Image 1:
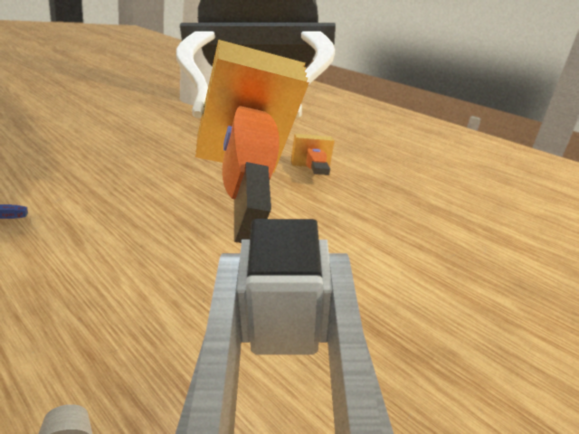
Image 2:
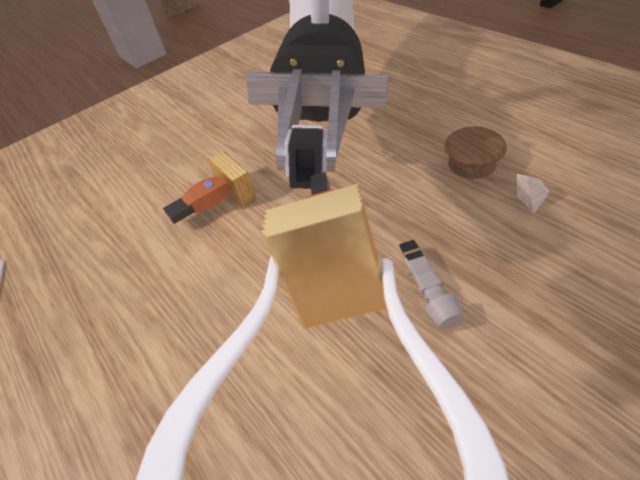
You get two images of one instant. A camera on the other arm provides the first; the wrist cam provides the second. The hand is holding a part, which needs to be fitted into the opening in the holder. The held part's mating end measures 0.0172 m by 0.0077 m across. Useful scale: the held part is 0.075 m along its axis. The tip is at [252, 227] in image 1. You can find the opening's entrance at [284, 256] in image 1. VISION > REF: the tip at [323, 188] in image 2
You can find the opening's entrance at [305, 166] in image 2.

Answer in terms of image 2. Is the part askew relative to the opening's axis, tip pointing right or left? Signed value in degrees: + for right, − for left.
-3

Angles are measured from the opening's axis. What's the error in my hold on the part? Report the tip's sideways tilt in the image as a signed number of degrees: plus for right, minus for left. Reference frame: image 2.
-3°
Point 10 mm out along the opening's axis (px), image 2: [303, 175]
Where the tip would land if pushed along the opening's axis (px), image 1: [248, 264]

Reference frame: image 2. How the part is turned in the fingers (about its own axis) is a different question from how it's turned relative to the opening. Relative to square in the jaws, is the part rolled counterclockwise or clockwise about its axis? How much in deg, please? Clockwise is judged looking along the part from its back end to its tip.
18 degrees counterclockwise
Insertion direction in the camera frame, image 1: [0.00, 0.63, -0.78]
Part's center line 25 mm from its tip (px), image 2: [325, 210]

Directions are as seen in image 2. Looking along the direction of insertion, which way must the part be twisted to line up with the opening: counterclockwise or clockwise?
clockwise

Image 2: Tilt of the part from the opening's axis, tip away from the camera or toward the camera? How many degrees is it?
7 degrees away

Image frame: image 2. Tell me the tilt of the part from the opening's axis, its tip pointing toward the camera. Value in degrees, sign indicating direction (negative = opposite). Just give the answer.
-7

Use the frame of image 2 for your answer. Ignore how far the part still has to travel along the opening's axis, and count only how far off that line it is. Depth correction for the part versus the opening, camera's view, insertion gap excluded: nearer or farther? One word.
nearer

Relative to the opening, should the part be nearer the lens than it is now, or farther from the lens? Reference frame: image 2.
Nearer
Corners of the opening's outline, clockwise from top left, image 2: [295, 149], [314, 149], [314, 183], [296, 182]
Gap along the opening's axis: 16.3 mm
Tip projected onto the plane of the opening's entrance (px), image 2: [324, 172]
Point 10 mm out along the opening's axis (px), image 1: [284, 232]
